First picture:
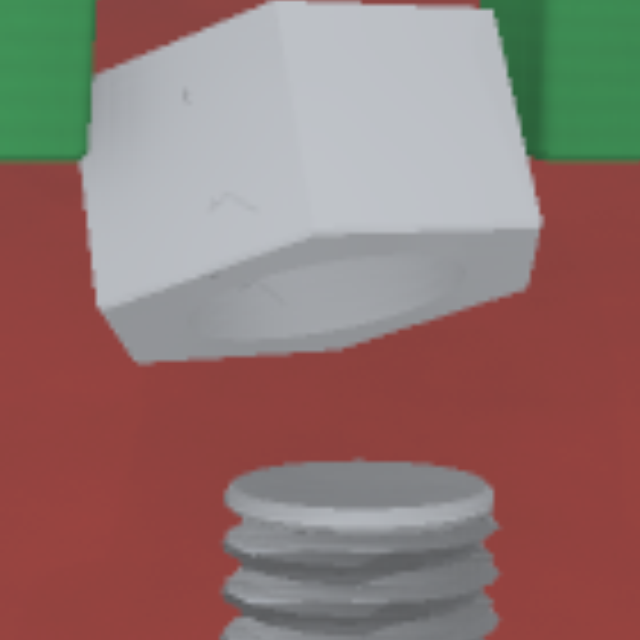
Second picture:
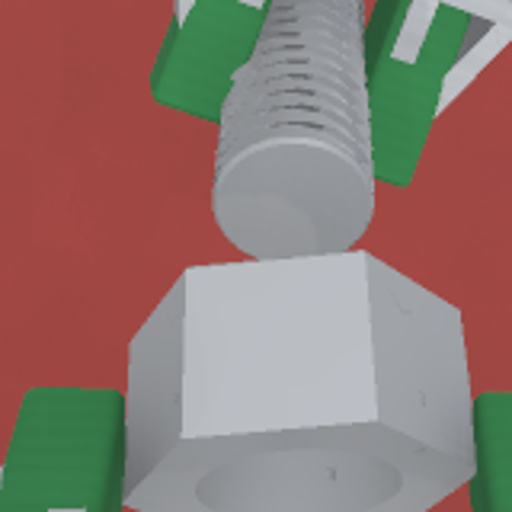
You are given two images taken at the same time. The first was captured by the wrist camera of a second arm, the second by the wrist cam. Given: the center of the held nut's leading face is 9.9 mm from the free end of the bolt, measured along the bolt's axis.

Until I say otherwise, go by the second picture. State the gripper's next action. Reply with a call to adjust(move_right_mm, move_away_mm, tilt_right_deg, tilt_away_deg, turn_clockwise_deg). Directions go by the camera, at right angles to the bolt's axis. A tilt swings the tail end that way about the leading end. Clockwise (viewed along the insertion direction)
adjust(-0.3, -4.7, -3, -21, 0)
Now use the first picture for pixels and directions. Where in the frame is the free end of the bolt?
(360, 483)
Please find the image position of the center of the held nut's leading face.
(327, 299)
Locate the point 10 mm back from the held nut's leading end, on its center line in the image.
(300, 142)
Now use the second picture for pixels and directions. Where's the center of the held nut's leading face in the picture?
(294, 323)
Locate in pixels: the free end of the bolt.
(293, 206)
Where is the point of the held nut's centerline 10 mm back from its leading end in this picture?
(298, 441)
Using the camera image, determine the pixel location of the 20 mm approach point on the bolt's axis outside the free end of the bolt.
(289, 375)
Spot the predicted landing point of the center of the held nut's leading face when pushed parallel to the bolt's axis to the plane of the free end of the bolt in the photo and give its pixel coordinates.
(295, 244)
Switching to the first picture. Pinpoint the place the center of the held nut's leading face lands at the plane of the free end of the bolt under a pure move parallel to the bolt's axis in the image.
(326, 469)
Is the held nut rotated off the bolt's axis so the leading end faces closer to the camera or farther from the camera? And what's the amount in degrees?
19° closer
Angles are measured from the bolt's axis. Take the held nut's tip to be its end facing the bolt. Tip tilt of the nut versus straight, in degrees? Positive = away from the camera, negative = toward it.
-19°
